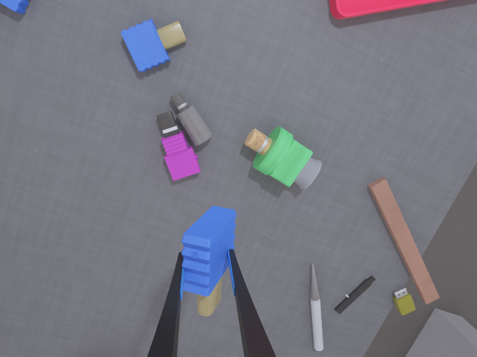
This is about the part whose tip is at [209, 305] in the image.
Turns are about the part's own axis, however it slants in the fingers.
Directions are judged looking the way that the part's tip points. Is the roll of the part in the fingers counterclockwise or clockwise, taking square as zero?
clockwise
